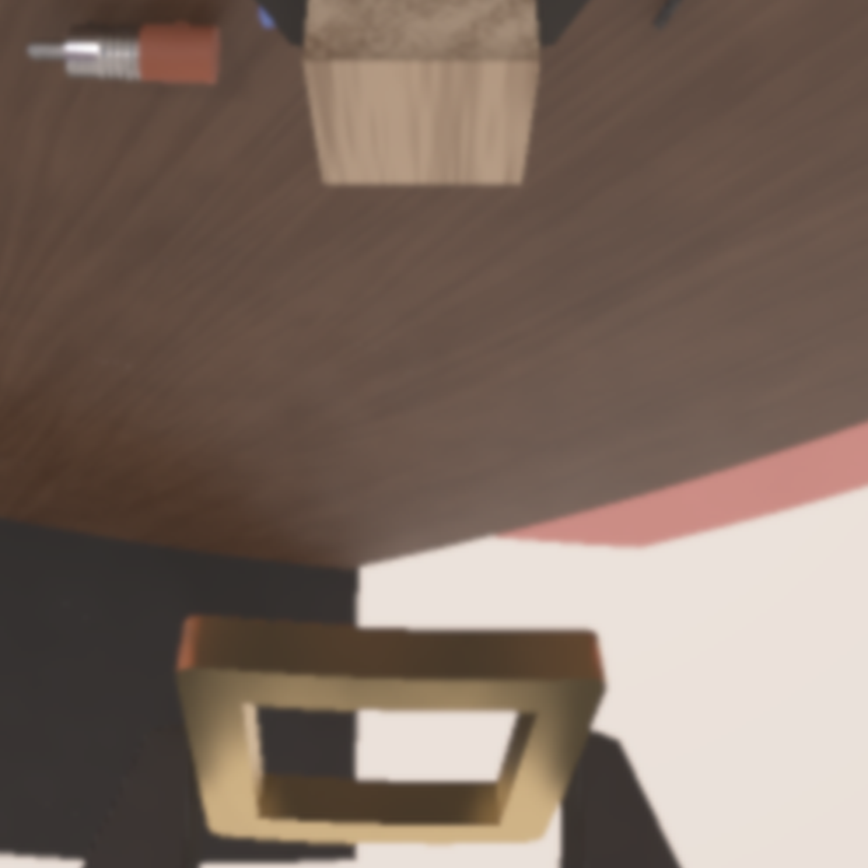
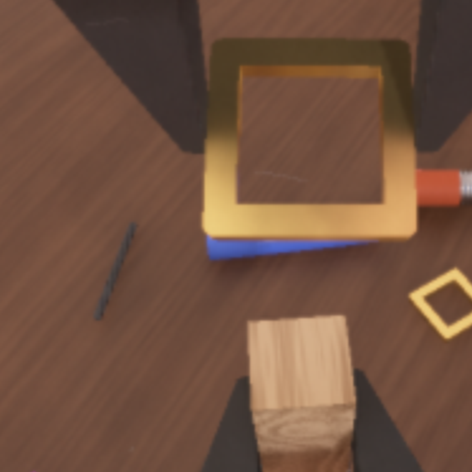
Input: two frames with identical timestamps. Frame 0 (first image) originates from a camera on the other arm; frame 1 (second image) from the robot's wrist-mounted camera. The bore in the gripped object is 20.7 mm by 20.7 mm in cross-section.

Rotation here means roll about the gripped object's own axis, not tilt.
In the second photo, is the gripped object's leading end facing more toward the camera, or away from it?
Away
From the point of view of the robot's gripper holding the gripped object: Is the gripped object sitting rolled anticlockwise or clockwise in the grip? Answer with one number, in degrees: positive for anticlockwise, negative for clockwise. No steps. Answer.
-0.2
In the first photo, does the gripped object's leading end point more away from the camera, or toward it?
Away
